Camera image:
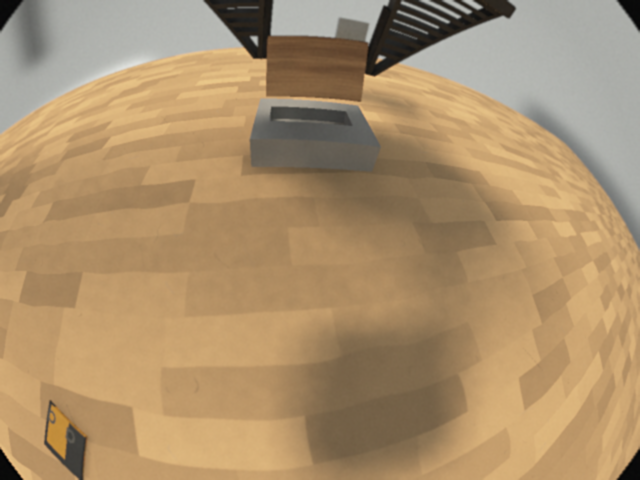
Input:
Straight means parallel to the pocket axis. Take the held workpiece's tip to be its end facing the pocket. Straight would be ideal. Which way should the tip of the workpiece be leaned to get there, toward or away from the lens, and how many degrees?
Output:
Away from the lens, 15.0°
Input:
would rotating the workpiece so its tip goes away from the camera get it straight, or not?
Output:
yes
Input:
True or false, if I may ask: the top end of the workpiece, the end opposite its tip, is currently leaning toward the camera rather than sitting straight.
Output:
False
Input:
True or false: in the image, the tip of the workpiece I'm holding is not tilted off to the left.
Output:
True
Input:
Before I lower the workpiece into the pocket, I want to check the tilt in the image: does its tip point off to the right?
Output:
Yes
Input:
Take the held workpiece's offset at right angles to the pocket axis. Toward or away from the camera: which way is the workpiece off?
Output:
Toward the camera
